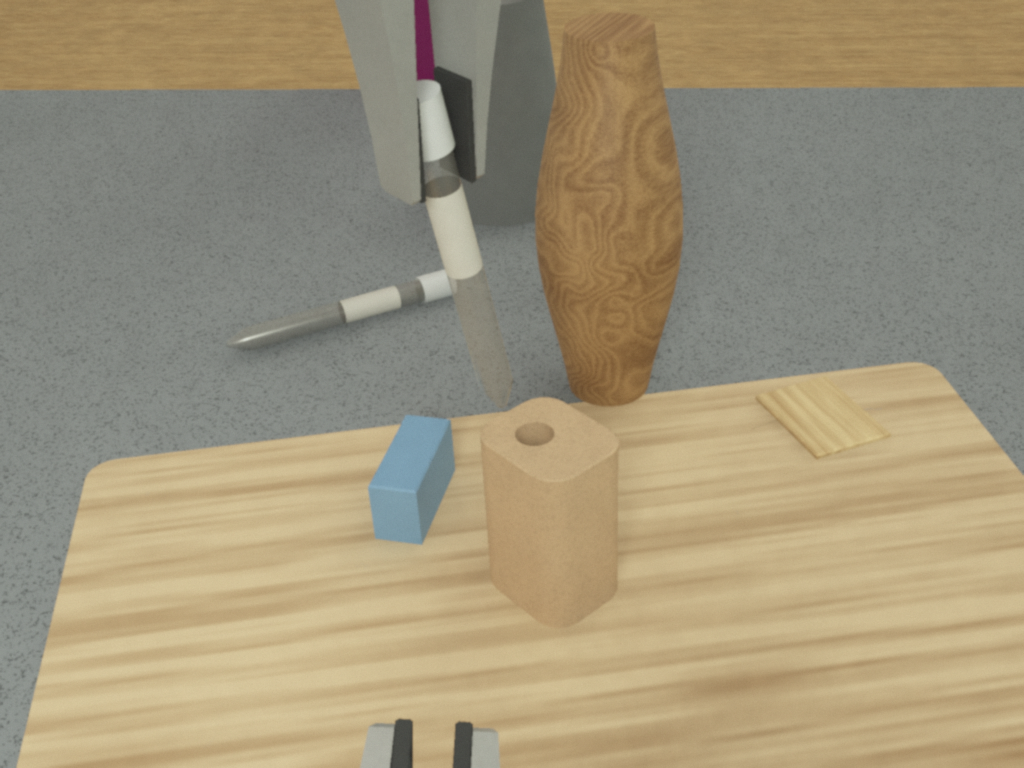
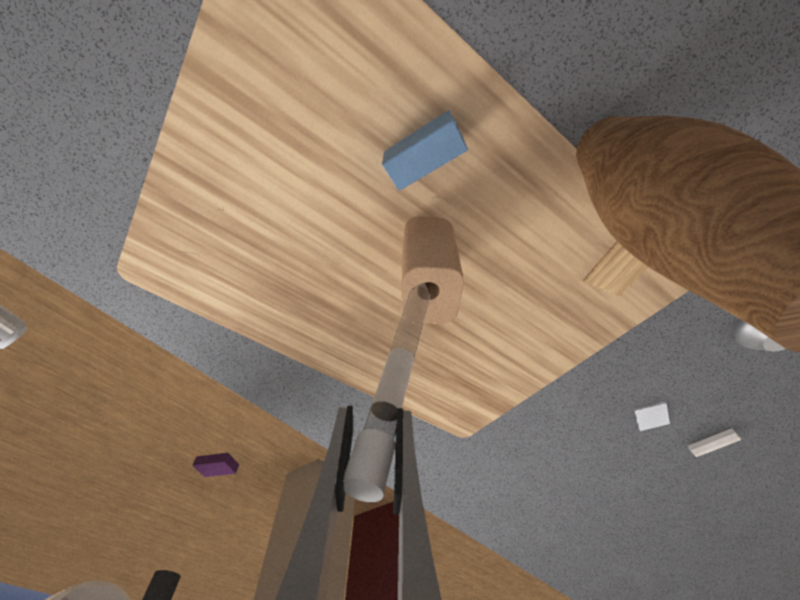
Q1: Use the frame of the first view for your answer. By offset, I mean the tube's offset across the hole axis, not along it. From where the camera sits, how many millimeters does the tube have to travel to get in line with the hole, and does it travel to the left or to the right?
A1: 8.4 mm, to the right

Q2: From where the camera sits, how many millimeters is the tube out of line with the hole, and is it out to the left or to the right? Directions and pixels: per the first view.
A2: 8.4 mm, to the left

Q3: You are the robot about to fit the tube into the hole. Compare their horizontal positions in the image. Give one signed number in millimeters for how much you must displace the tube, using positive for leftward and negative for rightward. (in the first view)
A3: -8.4 mm

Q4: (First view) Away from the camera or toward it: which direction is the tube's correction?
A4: Toward the camera.

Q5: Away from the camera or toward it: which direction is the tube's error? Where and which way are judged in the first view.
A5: Away from the camera.

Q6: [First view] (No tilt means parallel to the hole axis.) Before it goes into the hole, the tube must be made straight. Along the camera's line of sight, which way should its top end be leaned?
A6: Away from the camera

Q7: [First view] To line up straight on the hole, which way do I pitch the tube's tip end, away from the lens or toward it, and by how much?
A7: Toward the lens, 7°

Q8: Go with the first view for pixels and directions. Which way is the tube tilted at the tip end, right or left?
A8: Right
